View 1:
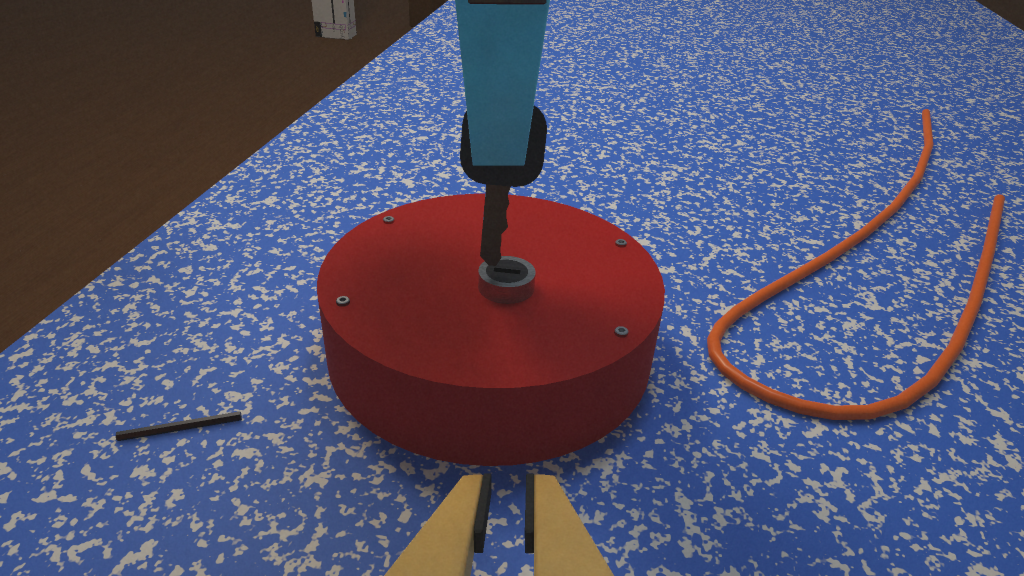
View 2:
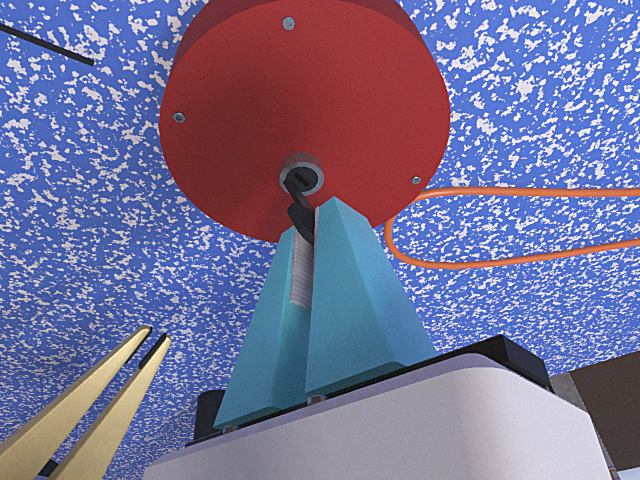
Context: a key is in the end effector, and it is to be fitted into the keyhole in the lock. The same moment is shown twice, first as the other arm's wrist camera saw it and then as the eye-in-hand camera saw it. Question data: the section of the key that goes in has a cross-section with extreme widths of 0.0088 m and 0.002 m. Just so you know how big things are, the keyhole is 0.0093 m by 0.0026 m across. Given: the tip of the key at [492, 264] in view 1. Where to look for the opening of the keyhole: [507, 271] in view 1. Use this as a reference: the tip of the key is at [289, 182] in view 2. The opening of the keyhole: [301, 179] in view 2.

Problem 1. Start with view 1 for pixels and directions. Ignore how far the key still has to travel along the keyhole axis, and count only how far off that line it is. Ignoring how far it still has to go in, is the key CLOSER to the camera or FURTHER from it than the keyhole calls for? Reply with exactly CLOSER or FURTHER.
CLOSER

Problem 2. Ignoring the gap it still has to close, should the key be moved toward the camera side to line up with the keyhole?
No

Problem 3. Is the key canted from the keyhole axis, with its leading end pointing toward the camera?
yes

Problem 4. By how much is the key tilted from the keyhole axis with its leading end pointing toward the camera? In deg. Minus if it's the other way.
19

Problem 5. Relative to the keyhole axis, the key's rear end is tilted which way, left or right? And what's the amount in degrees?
right, 3°

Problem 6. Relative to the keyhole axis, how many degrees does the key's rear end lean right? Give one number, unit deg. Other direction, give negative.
3
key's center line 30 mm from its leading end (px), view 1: [500, 177]
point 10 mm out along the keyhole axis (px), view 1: [508, 246]
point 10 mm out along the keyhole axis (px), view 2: [302, 194]
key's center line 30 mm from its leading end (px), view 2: [312, 217]
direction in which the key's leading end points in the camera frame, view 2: [-0.35, -0.56, 0.76]
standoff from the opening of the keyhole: 3.7 mm
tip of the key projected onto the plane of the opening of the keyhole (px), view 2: [289, 176]
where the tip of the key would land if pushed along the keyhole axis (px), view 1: [491, 274]

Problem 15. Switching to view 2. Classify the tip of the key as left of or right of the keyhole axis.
left

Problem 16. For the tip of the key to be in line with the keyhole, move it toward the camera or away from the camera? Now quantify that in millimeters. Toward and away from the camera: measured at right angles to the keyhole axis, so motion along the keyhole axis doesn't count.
away, 2.2 mm
